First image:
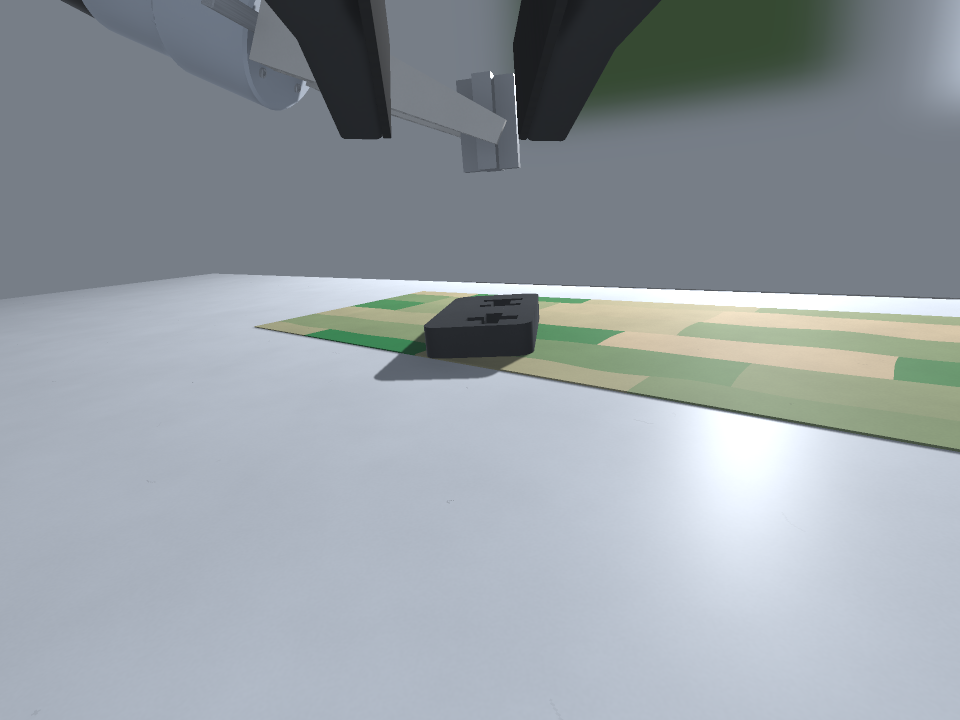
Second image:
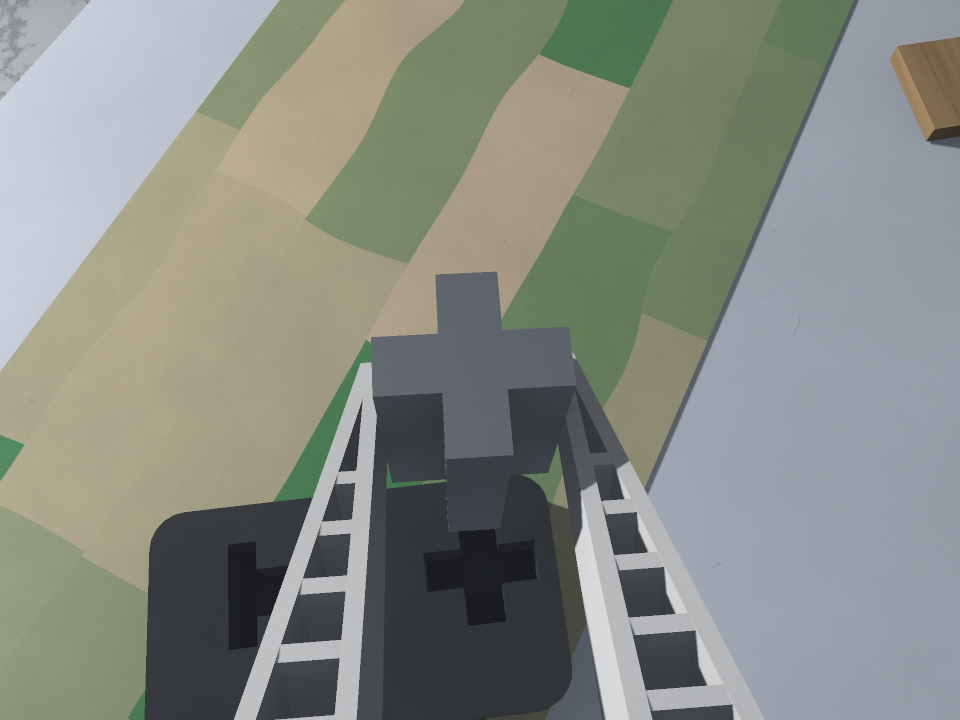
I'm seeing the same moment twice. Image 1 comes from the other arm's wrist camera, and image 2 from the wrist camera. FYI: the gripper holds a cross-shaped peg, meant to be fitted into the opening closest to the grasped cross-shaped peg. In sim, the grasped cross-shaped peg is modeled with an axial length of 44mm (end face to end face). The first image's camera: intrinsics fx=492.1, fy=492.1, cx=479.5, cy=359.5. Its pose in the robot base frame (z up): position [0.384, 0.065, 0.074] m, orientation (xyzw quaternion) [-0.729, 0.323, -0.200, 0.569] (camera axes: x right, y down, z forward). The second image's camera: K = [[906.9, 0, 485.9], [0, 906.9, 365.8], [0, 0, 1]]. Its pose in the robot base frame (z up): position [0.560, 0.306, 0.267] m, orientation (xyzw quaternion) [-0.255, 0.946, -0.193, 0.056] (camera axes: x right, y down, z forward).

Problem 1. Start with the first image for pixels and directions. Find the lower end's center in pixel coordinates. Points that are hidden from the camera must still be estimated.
(492, 170)
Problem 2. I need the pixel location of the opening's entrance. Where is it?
(491, 318)
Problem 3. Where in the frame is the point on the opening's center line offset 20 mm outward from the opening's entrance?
(489, 284)
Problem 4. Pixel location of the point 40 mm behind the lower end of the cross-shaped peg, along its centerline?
(486, 88)
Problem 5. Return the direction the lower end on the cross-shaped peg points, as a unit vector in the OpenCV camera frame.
[0.08, 0.95, 0.31]
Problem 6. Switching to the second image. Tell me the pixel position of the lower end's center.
(468, 453)
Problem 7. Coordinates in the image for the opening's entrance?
(481, 565)
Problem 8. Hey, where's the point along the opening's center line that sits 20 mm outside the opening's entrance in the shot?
(480, 550)
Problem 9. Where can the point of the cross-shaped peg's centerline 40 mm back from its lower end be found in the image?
(472, 372)
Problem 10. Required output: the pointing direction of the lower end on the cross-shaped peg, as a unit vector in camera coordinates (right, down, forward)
[-0.03, 0.40, 0.92]
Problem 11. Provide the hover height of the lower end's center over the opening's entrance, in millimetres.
82 mm
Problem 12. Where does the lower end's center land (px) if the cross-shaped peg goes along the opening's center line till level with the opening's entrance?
(476, 544)
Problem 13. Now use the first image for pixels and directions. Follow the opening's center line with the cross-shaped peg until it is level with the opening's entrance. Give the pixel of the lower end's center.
(501, 317)
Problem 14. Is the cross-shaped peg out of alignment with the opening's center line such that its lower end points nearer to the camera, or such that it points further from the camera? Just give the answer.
further
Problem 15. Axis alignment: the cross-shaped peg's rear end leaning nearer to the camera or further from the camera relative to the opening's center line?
nearer
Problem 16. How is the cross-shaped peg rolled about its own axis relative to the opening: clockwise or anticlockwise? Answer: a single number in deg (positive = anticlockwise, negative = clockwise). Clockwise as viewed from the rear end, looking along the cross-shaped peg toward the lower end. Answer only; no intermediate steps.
-2
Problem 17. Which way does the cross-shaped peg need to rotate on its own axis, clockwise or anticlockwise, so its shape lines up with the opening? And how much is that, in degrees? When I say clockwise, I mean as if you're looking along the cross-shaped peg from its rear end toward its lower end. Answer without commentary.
anticlockwise, 2°
